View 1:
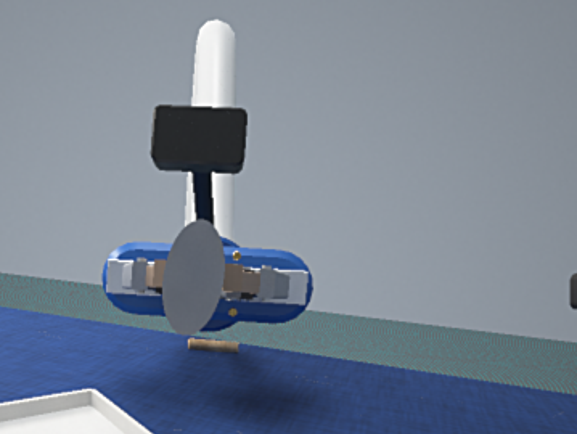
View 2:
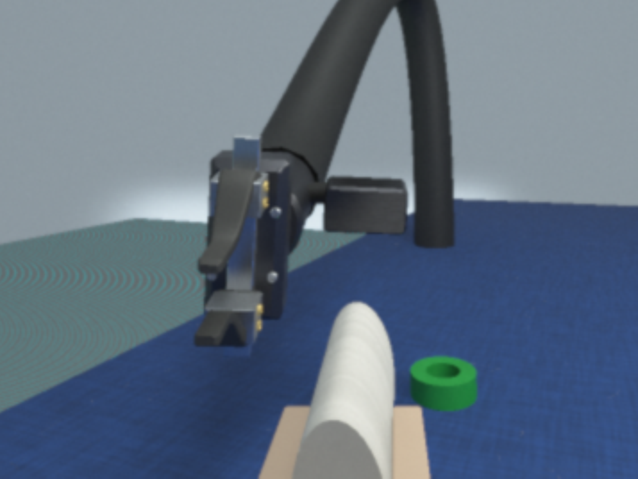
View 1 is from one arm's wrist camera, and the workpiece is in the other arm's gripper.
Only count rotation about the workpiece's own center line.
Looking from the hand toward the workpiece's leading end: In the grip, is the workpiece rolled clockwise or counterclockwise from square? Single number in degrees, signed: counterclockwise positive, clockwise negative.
6.2

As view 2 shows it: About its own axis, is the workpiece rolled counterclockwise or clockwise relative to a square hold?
Counterclockwise

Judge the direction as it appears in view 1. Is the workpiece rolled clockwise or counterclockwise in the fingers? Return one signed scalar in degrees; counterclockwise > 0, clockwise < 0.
-6.2
